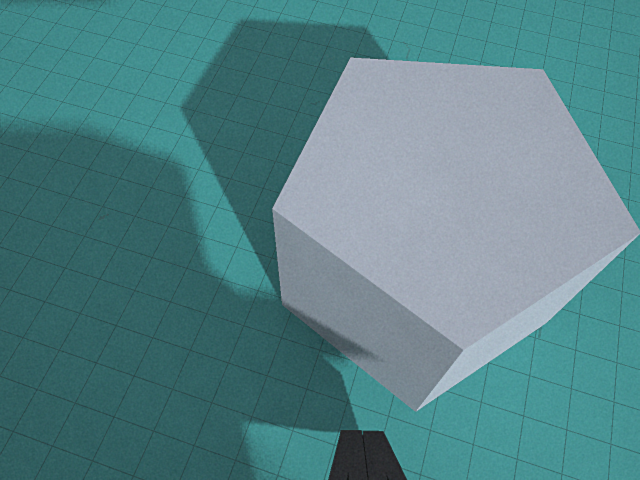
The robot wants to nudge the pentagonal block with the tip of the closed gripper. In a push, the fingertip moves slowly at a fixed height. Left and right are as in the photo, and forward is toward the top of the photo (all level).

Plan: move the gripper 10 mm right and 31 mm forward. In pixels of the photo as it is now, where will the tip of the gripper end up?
(399, 303)

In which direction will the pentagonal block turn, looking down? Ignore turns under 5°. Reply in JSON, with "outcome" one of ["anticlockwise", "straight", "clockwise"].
{"outcome": "straight"}
